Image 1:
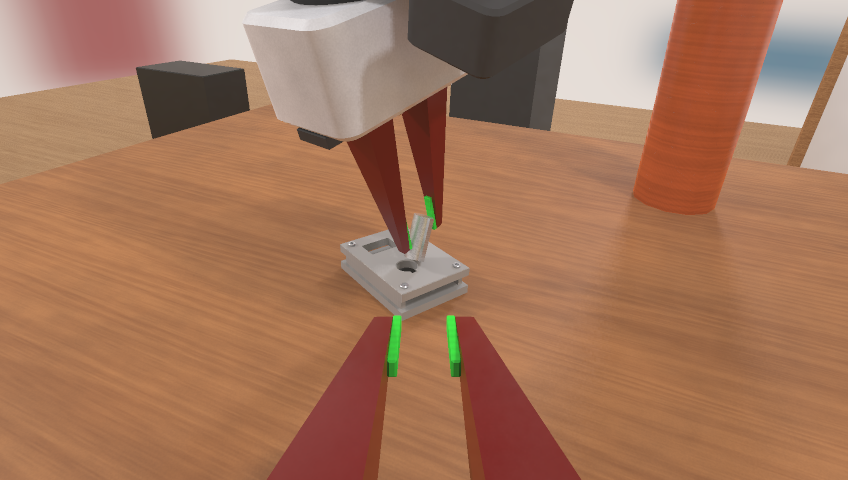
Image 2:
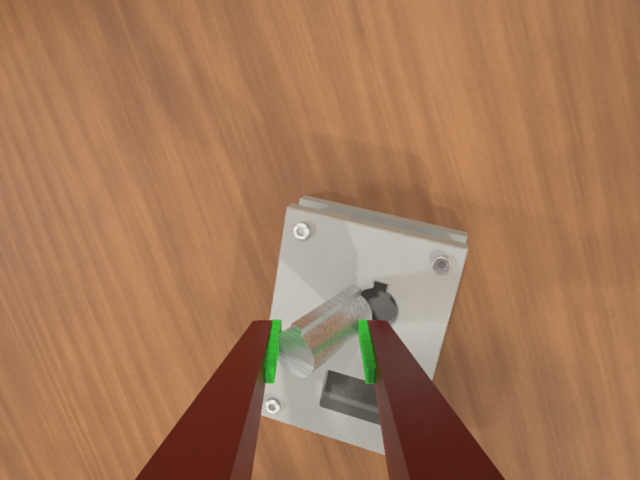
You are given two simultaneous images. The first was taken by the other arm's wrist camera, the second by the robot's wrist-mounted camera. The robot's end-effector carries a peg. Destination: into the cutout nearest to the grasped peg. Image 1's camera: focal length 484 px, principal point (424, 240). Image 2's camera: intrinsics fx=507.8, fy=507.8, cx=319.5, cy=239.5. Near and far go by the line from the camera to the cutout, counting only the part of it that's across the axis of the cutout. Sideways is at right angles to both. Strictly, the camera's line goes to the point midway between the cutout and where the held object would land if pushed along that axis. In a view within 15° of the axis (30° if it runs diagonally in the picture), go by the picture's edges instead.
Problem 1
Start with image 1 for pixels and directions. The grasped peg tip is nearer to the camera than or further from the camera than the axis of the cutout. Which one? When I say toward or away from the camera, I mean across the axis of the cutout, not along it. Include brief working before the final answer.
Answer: Image 1: leading end at (413, 257), cutout at (406, 265)
Image 2: leading end at (353, 311), cutout at (374, 309)
Let g be the gap along the axis, d the offset away from image 1's camera, and s the offset to the right in image 1
s ≈ 3.9 mm
In image 1 it looks 4.7 mm out along the axis: 0.85 g + 0.52 d = 4.7
In image 2 it looks 2.5 mm out along the axis: 0.42 g + 0.8 d - 0.44 s = 2.5
Solving: g = 3.4 mm, d = 3.5 mm
Answer: further
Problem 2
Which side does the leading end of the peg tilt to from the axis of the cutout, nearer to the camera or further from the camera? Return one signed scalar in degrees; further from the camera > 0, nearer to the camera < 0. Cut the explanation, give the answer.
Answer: -18
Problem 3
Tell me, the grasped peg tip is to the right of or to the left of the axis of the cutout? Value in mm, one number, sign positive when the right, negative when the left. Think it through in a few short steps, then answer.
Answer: Leading end at (413, 257), cutout at (406, 265)
Gap along the axis ≈ 3.3 mm
Pushed straight in, it lands at (413, 262)
Its miss has a component of 6.6 px to the right
Scale that way ≈ 1.67 px/mm
Offset = 6.6 / 1.67 = 4.0 mm
Answer: 4.0
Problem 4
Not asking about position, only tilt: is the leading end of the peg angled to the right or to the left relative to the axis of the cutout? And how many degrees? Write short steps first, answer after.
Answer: Leading end at (413, 257)
20 mm back along its center line: (421, 225)
If it were straight, that would be at (414, 228)
The difference has a component of 6.9 px to the right
At about 1.7 px/mm, that's 6.9 / 1.7 = 4.1 mm
Its back end leans asin(4.1 / 20) = 12° that way, so its leading end points to the left
Answer: left, 12 deg
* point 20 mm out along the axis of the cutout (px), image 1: (407, 235)
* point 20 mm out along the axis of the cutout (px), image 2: (361, 342)
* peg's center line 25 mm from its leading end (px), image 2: (296, 352)
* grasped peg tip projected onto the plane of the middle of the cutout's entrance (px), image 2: (355, 306)
